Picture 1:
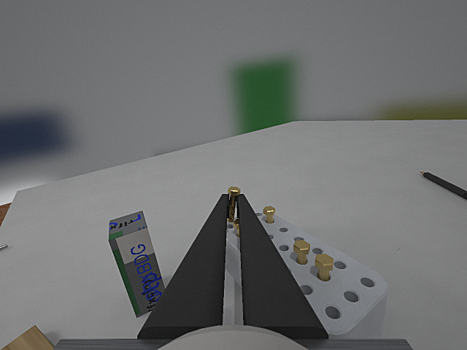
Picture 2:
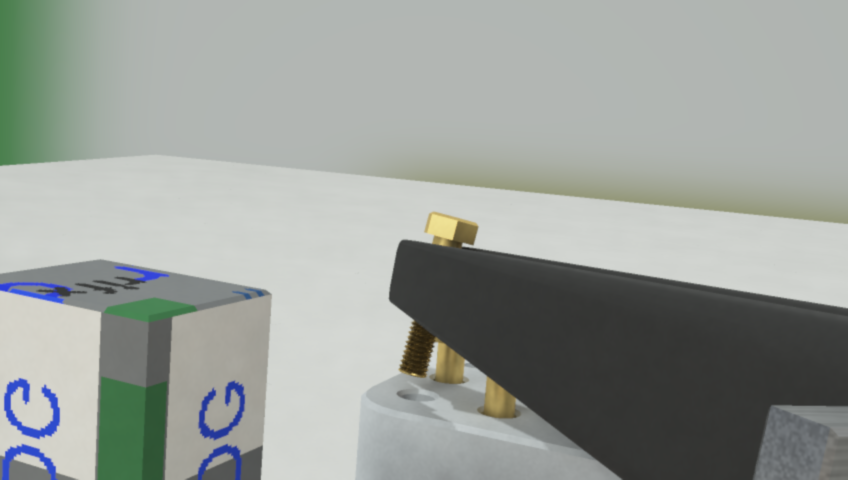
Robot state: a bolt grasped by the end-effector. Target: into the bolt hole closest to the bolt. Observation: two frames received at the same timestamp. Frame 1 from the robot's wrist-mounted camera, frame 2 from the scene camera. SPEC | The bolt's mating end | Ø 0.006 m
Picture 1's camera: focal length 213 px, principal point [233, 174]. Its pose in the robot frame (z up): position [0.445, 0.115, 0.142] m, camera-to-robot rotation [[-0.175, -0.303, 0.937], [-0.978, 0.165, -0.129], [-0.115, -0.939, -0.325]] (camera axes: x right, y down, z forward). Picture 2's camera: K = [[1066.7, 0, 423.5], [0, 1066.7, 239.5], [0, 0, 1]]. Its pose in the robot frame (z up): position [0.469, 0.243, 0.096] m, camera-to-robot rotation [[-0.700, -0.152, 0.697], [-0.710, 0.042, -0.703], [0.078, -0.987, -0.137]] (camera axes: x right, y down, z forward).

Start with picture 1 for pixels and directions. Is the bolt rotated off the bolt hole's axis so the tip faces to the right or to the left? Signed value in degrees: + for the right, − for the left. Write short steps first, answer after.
Tip at [230, 220]
30 mm back along its center line: [234, 190]
If it were straight, that would be at [226, 190]
The difference has a component of 7.7 px to the right
At about 1.18 px/mm, that's 7.7 / 1.18 = 6.5 mm
Its tail end leans asin(6.5 / 30) = 13° that way, so its tip points to the left
So: -13

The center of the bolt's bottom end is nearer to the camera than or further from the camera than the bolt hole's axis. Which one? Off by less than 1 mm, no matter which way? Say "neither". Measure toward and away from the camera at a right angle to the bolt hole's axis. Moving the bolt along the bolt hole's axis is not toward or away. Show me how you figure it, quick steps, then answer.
Picture 1: tip at [230, 220], bolt hole at [230, 225]
Picture 2: tip at [412, 374], bolt hole at [418, 395]
Let g be the gap along the axis, d the offset away from picture 1's camera, and s the offset to the right in picture 1
s ≈ 0.3 mm
In picture 1 it looks 4.4 mm out along the axis: 0.85 g + 0.53 d = 4.4
In picture 2 it looks -1.5 mm across the axis (right is positive): -0.65 d + 0.76 s = -1.5
Solving: g = 3.5 mm, d = 2.7 mm
So: Further

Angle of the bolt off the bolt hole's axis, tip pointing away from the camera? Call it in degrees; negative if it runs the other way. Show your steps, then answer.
If it were straight, the bolt would be seen about 59° from end-on
It's seen about 58° from end-on
Its tail end leans 59 - 58 = 1° nearer to the camera, so its tip points further from the camera
So: 1
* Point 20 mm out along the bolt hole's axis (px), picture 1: [228, 205]
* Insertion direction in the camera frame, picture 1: [0.12, 0.94, 0.33]
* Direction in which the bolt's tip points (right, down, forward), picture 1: [-0.11, 0.94, 0.33]
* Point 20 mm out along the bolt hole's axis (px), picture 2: [426, 293]
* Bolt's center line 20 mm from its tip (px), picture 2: [438, 275]
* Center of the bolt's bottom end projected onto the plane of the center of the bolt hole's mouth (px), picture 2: [410, 391]
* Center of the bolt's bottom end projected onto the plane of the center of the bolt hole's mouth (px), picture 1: [231, 224]

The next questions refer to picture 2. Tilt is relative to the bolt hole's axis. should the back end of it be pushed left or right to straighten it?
left

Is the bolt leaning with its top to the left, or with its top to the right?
Top to the right
